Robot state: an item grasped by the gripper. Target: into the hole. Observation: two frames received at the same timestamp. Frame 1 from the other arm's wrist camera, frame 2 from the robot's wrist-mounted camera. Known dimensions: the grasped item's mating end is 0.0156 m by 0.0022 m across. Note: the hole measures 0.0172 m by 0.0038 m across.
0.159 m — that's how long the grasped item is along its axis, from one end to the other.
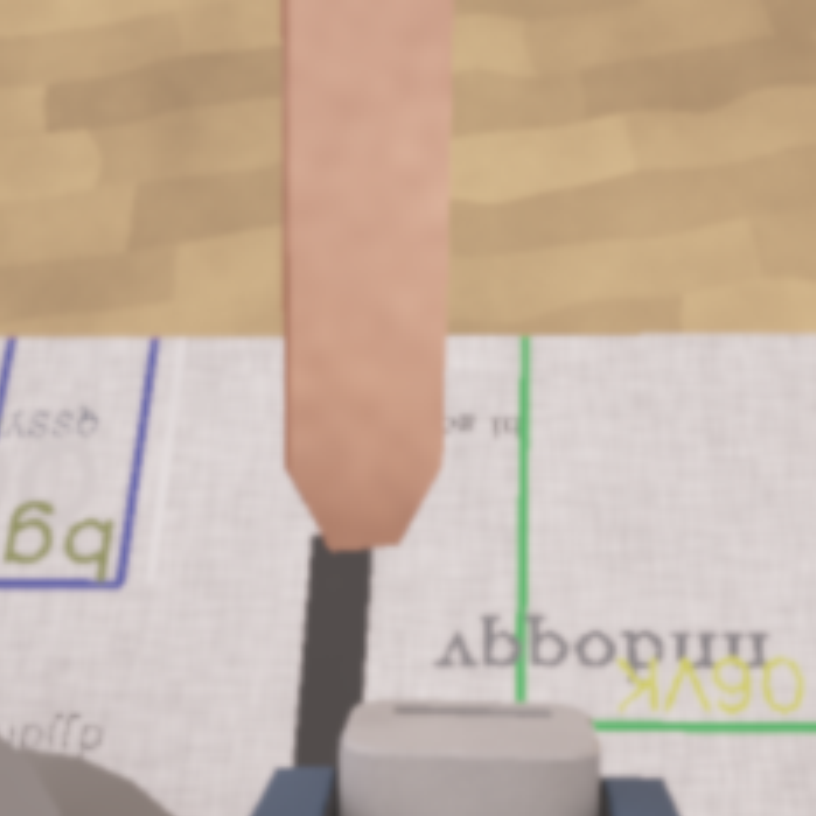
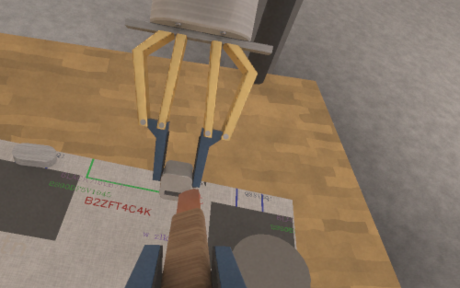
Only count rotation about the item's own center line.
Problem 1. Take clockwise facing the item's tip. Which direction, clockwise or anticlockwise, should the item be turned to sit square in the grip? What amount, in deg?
Anticlockwise, 18°
